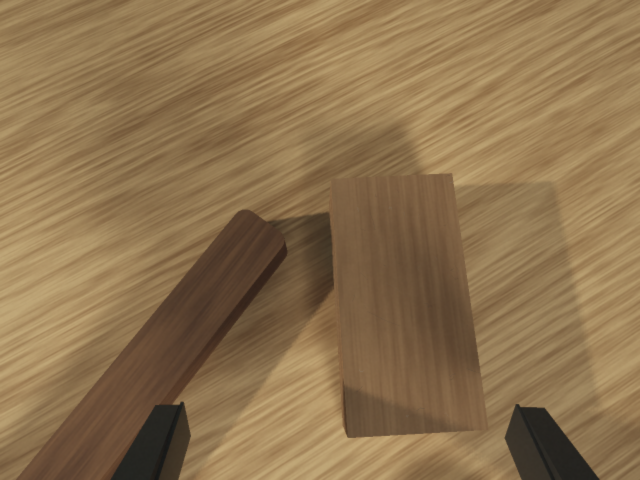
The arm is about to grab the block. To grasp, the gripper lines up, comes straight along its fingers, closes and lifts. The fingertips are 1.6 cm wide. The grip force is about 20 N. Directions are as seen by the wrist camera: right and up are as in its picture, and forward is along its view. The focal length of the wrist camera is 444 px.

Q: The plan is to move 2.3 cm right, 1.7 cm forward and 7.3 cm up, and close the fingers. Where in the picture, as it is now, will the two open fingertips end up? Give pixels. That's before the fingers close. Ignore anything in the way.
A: (268, 184) and (555, 186)

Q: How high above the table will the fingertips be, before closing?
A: 5.3 cm

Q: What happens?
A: The fingers miss it, and close on air.
